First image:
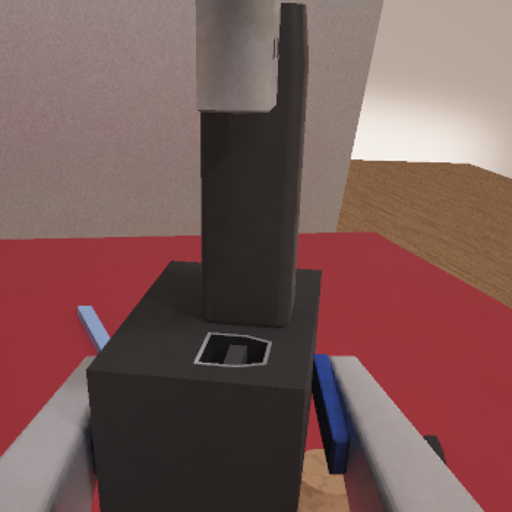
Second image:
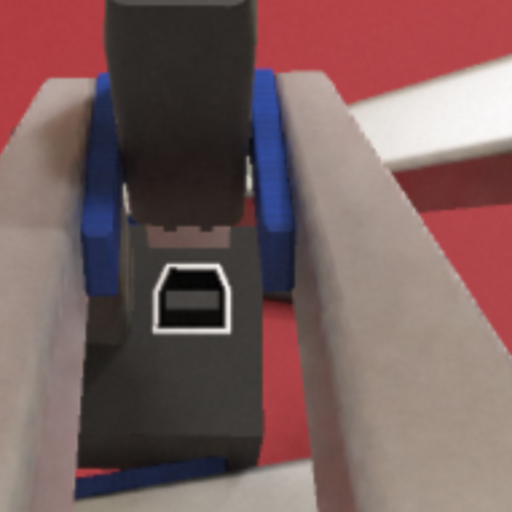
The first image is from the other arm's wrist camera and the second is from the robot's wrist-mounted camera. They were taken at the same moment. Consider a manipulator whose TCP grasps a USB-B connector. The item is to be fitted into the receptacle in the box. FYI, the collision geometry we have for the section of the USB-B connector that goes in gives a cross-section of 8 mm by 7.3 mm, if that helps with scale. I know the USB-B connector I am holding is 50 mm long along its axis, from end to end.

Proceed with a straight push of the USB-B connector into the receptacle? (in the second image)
Yes. It's lined up and straight, so guide it straight in.

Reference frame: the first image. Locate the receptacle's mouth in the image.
(235, 350)

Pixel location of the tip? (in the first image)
(238, 108)

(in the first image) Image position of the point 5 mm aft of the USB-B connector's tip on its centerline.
(239, 55)

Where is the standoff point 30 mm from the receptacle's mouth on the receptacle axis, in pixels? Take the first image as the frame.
(239, 88)

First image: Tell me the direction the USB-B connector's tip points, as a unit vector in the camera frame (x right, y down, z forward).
[-0.01, 0.88, 0.48]

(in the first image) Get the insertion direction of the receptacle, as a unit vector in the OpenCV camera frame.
[-0.01, 0.88, 0.48]

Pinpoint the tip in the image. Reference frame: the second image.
(189, 214)

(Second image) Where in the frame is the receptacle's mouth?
(192, 298)

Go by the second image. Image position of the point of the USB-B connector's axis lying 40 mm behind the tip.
(182, 12)

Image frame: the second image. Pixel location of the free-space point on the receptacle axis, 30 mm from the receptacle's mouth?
(189, 206)

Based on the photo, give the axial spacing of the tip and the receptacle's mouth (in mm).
28.0 mm

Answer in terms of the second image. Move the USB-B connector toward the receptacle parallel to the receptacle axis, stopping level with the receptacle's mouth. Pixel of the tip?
(192, 298)

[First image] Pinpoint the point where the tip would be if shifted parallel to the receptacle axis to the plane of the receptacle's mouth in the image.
(234, 350)
